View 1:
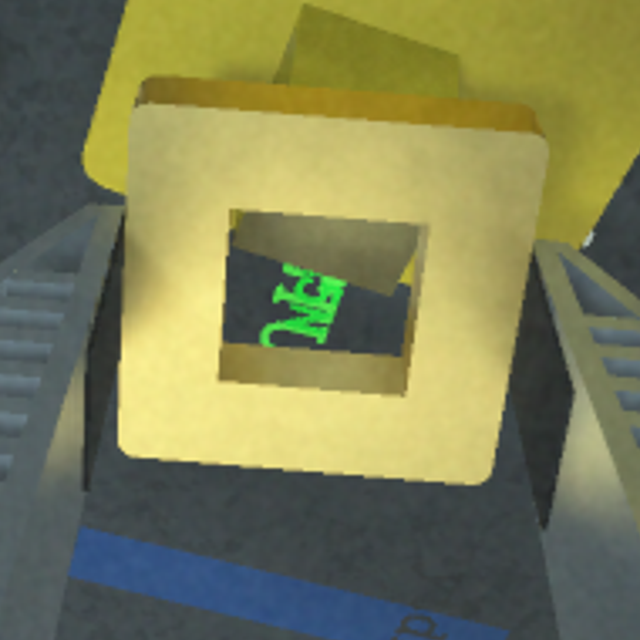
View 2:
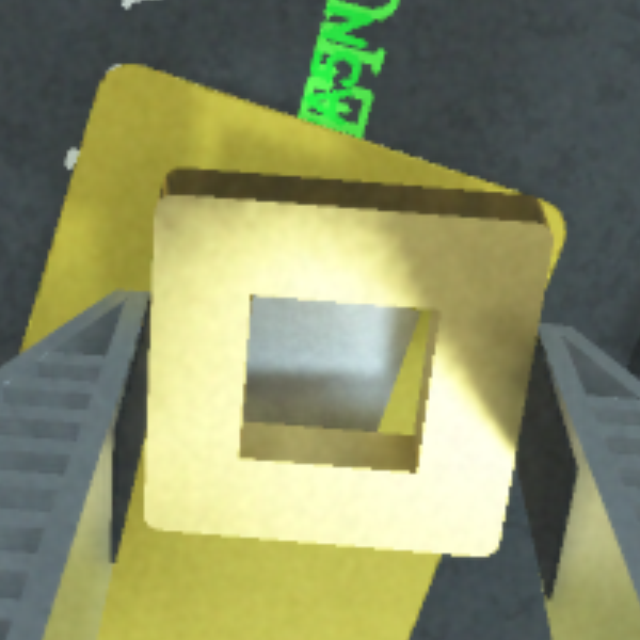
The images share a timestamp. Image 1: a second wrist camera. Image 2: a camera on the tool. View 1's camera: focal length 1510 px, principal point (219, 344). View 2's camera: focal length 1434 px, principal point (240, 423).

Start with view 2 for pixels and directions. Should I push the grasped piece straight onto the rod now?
Not yet. Tilt the grasped piece's back end 4 degrees right and 13 degrees toward the top of the picture, pivoting on its leading end. Turn it 14 degrees clockwise, as seen from its back end. Move the grasped piece 1.9 mm left and 3.5 mm toward the bottom of the picture. Then slide it straight on.

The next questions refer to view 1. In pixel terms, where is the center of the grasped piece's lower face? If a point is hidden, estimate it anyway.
(320, 268)

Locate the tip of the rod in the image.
(340, 207)

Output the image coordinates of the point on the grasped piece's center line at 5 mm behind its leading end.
(320, 287)

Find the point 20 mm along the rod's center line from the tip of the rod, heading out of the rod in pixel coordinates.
(329, 313)

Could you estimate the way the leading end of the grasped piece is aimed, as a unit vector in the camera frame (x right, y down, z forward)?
[0.05, -0.48, 0.87]

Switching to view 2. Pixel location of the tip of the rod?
(316, 363)

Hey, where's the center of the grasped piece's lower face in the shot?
(336, 351)

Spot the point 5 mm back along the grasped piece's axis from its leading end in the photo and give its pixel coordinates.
(336, 369)

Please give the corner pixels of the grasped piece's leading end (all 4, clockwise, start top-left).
(163, 165), (545, 195), (489, 517), (151, 489)

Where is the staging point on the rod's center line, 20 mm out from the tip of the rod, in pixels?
(328, 403)

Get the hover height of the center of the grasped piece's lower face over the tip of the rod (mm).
7.8

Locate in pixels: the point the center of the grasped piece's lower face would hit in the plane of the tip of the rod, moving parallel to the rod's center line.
(331, 338)

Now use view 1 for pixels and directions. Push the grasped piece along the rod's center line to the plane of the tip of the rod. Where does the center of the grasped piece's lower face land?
(324, 229)

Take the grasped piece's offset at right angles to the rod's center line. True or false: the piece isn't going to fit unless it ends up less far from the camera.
True

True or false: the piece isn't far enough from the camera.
False

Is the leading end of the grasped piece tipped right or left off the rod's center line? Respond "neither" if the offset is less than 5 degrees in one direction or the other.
neither

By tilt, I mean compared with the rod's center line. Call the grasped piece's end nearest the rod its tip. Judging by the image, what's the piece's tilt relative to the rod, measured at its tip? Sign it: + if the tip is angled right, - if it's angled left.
-3°
